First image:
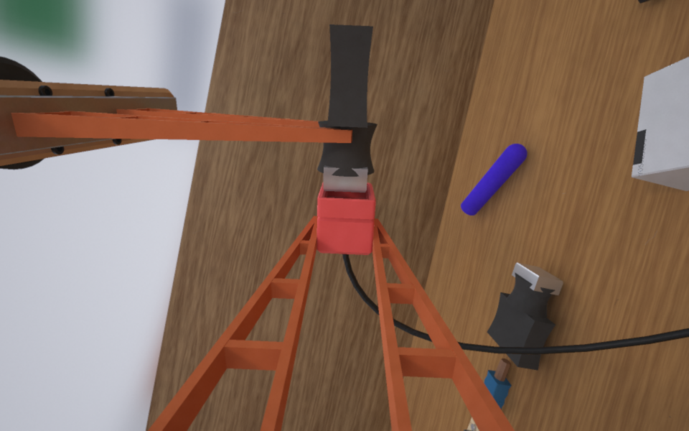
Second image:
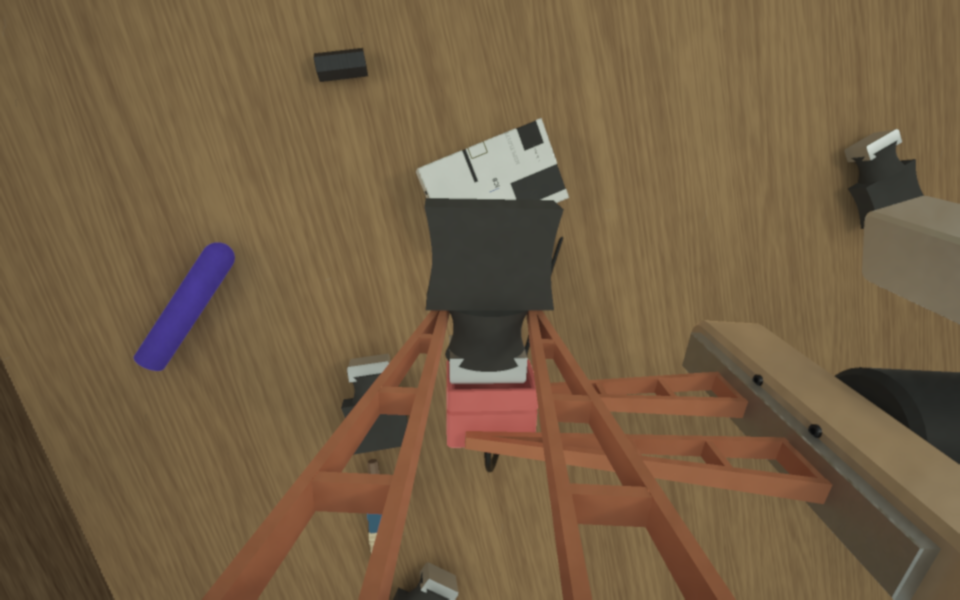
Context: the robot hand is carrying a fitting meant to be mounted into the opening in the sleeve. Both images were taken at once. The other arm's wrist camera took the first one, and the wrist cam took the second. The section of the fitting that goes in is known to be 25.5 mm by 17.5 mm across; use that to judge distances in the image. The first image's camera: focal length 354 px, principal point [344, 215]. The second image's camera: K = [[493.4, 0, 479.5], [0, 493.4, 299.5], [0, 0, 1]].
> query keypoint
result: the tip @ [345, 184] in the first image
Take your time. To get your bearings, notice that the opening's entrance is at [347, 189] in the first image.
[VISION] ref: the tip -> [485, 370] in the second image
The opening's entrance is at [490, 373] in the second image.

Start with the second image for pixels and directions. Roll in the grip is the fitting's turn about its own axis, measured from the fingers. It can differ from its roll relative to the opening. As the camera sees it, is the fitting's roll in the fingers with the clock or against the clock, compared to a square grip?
against the clock
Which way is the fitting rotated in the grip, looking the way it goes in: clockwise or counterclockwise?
counterclockwise
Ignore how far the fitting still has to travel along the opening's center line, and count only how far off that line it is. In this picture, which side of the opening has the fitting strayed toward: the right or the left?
It has strayed toward the left.
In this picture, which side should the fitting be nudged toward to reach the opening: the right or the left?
It should be nudged toward the right.
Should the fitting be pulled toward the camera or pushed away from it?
pushed
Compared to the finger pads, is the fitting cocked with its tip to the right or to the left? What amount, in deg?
0 degrees
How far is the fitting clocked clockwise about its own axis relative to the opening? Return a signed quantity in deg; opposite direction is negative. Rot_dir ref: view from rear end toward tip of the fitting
0
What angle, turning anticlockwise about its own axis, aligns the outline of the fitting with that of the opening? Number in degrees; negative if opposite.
0
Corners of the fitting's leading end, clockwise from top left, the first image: [328, 178], [363, 179], [365, 192], [324, 190]
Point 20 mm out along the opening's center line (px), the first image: [349, 143]
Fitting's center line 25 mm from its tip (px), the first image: [347, 126]
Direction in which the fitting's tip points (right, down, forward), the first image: [-0.04, 0.95, 0.32]
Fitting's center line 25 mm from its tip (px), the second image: [488, 305]
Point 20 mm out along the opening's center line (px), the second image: [493, 322]
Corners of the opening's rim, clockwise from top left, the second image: [453, 361], [523, 360], [532, 387], [454, 388]
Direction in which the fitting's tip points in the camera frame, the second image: [-0.03, 0.93, 0.38]
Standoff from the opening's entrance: 2 mm
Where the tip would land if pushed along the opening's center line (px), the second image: [485, 375]
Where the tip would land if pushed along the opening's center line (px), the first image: [345, 188]
